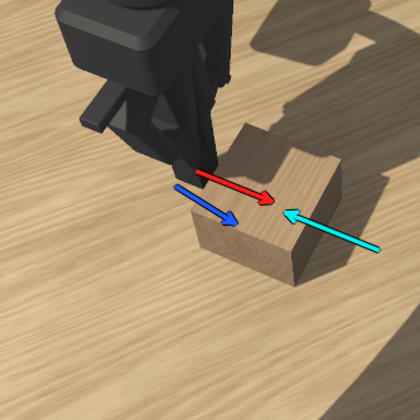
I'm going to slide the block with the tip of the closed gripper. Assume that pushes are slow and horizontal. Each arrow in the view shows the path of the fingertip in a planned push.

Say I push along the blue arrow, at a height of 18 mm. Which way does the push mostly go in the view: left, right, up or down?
right

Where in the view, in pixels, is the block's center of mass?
[269, 204]

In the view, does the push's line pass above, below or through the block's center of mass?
Below it

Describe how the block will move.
It slides, and turns counterclockwise by about 15° (seen from above).
